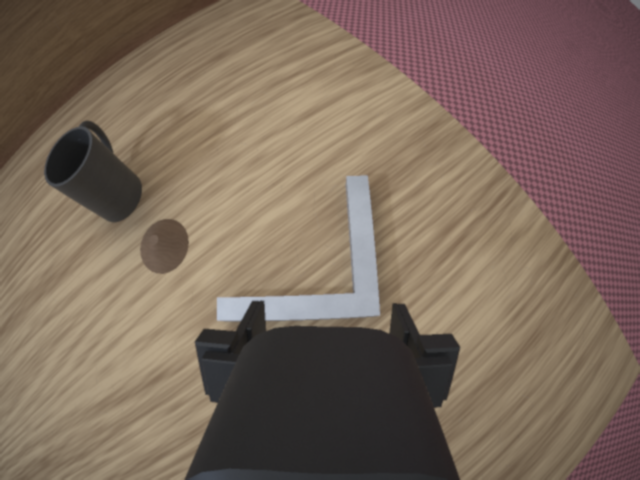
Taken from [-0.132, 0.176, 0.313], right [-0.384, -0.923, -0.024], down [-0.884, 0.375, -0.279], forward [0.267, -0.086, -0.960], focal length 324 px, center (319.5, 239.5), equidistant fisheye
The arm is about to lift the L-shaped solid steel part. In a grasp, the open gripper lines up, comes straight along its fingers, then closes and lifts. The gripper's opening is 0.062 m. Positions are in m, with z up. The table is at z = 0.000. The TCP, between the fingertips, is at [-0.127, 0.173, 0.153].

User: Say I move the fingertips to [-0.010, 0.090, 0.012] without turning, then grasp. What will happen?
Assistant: It swings in the fingers, since they grip too far from its center of mass.

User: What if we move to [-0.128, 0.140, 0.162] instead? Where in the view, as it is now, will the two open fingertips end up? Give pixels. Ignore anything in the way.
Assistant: [329, 292] and [454, 291]

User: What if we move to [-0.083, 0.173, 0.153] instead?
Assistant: [237, 239] and [355, 241]

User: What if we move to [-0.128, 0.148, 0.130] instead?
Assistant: [314, 305] and [422, 305]

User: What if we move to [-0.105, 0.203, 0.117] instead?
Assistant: [221, 305] and [320, 309]

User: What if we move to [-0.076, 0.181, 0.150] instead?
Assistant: [221, 234] and [335, 236]

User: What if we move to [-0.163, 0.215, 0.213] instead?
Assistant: [164, 445] and [348, 466]

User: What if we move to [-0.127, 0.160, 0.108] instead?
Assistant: [298, 313] and [395, 314]

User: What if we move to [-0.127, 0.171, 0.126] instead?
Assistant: [278, 318] and [385, 319]
